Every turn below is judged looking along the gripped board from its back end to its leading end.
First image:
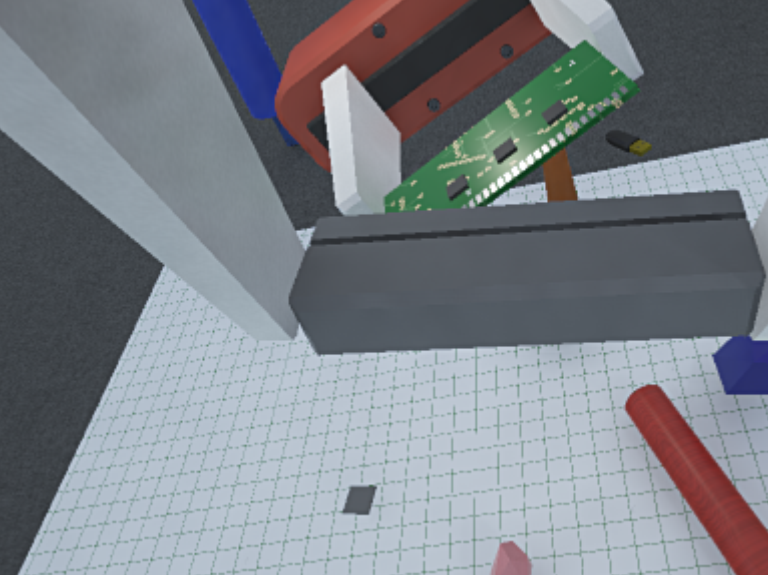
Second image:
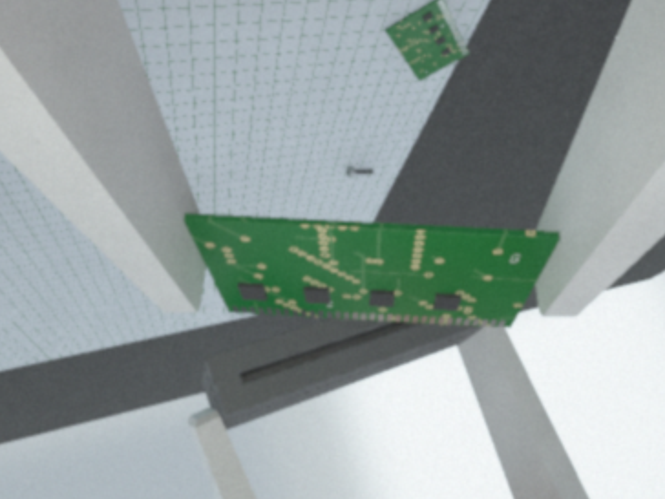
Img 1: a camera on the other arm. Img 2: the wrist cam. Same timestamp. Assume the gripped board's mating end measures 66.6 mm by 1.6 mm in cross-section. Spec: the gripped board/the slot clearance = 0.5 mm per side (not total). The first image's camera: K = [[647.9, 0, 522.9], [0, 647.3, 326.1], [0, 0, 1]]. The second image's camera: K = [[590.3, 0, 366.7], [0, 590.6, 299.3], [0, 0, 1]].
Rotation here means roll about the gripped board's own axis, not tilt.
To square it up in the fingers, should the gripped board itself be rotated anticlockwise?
yes

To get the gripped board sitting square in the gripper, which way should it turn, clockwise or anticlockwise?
anticlockwise

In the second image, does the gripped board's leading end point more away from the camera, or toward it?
away
